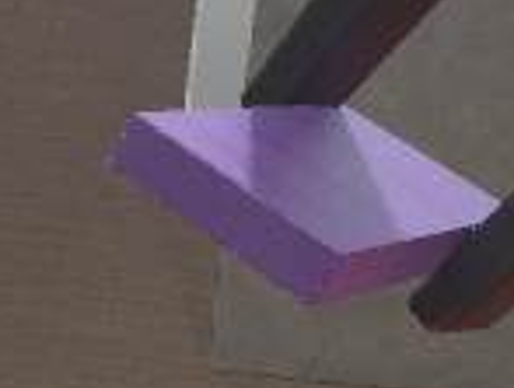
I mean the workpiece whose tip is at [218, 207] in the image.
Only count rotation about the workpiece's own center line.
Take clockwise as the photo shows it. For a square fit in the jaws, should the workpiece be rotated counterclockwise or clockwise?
Clockwise
